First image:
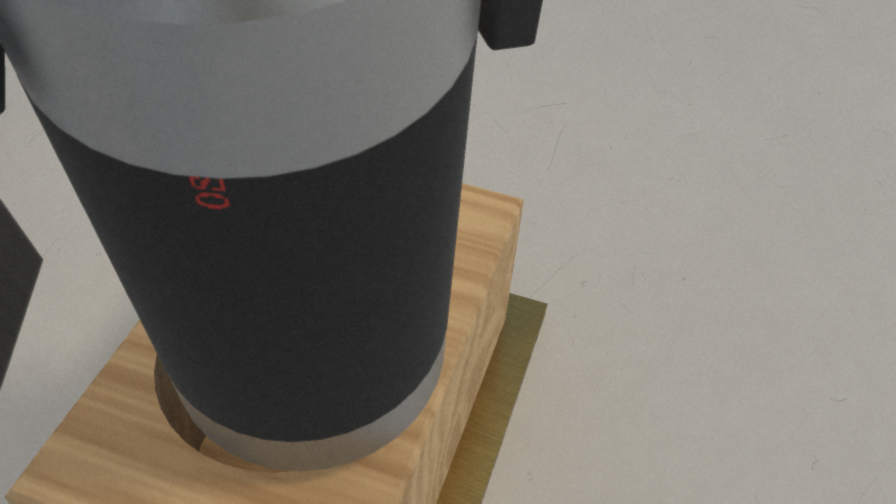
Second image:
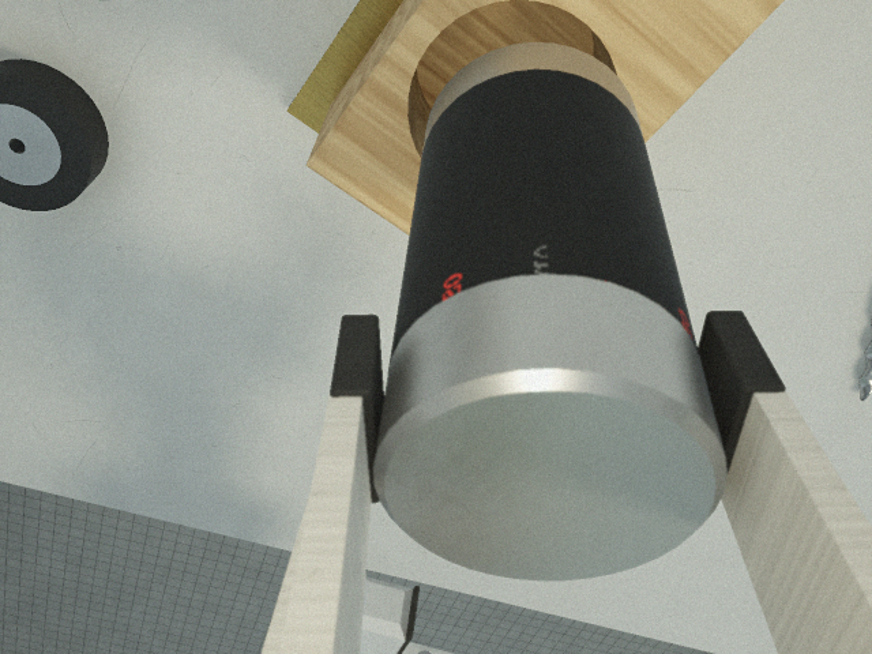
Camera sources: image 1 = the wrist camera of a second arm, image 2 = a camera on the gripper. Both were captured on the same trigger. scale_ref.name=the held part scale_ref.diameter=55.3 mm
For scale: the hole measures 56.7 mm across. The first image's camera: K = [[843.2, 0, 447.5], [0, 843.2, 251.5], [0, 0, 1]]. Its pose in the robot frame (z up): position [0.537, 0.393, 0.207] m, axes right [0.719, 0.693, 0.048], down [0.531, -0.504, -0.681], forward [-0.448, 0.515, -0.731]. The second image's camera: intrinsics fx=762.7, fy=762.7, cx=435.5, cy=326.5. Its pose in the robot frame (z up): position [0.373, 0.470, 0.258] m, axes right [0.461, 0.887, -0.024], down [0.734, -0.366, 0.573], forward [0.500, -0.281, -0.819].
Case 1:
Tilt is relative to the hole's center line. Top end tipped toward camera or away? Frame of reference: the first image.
toward
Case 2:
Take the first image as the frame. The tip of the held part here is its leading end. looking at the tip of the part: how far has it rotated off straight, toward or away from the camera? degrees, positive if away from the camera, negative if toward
+9°
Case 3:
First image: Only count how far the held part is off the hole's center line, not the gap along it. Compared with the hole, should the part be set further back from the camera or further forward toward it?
Further back
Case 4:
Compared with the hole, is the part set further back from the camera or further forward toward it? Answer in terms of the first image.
Further forward
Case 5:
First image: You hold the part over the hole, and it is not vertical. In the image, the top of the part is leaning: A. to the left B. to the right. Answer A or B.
A
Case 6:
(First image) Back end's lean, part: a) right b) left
b
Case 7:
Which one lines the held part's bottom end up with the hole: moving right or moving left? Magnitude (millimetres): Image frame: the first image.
Left, 4.9 mm
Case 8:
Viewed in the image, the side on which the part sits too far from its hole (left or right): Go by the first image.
Right
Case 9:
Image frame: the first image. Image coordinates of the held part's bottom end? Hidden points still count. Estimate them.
(311, 345)
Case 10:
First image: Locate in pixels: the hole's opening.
(289, 354)
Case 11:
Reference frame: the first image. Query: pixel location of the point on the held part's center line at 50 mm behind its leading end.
(285, 196)
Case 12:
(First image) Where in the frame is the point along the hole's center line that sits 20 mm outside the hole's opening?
(280, 294)
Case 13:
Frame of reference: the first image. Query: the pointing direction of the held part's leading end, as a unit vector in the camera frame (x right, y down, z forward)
[-0.05, 0.56, 0.83]
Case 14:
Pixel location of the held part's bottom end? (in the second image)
(530, 142)
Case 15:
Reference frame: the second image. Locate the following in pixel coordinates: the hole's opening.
(513, 112)
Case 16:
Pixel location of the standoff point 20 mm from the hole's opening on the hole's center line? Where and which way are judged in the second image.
(517, 139)
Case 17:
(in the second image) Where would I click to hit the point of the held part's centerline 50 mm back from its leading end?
(535, 260)
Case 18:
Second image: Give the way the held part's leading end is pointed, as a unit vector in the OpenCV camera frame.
[0.07, -0.68, 0.73]
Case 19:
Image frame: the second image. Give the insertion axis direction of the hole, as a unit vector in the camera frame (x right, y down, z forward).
[0.02, -0.57, 0.82]
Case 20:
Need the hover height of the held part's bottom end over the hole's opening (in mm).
8.3 mm
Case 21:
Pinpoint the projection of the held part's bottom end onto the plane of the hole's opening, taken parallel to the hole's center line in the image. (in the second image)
(528, 130)
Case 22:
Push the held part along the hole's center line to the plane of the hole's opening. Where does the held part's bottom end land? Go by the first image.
(314, 368)
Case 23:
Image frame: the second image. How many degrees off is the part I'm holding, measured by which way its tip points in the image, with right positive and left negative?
4°
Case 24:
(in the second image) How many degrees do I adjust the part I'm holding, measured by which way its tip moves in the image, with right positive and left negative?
-4°
